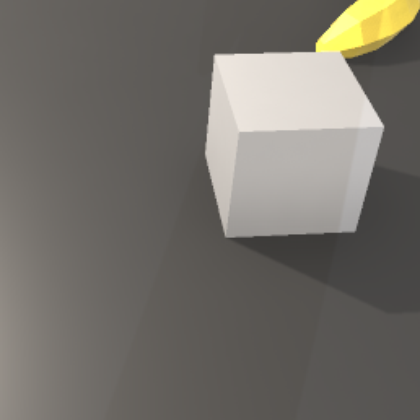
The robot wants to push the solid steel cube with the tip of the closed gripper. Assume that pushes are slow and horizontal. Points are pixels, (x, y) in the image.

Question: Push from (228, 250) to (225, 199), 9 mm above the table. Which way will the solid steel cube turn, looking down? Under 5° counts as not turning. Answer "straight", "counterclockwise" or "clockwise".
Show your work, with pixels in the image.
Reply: In the image, it goes mostly up.
The center of mass is at (284, 142). Projected to the push's height, it's at (278, 176).
The push's line passes left of the center of mass.
Pushing up, left of the center of mass, turns it clockwise.
Answer: clockwise
